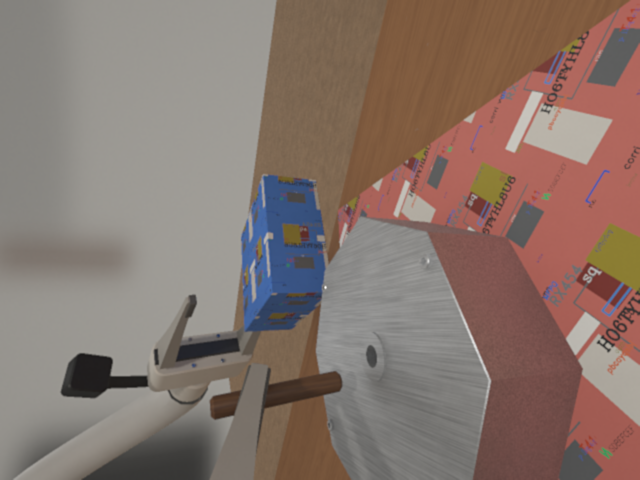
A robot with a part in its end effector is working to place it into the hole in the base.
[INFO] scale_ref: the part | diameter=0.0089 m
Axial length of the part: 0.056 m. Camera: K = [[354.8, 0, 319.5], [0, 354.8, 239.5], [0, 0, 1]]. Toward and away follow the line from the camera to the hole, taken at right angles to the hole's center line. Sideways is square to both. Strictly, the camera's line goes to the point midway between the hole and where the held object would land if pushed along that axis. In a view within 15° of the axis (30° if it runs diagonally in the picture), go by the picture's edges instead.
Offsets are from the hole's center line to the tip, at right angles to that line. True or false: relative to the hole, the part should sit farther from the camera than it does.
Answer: False
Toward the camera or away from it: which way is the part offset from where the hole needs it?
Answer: Away
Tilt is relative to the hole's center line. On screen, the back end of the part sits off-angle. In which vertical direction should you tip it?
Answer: Up
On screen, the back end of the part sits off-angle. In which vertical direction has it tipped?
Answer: Down
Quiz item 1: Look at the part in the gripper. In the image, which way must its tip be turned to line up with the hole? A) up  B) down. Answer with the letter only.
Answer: B
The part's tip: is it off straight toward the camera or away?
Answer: Toward, by 5°.
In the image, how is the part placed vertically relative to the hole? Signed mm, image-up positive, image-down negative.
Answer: -8.6 mm
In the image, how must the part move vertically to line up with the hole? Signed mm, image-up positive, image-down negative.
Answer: +8.6 mm
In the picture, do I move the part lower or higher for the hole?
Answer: Move it higher in the picture.
